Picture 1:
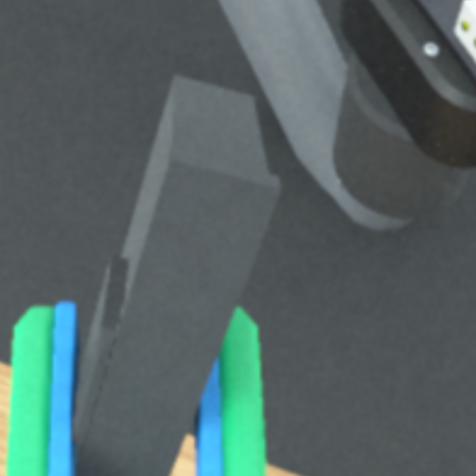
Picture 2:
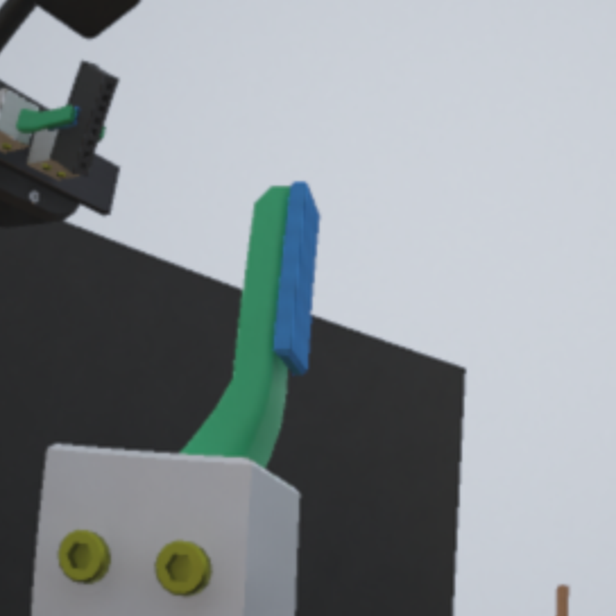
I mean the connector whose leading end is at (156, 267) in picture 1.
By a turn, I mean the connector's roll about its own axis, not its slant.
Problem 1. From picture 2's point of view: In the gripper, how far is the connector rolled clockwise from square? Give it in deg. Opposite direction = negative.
-14

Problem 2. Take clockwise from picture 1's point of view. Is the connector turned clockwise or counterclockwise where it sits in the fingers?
Clockwise

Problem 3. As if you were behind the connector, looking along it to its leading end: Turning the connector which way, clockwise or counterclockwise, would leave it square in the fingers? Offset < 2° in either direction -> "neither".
Counterclockwise
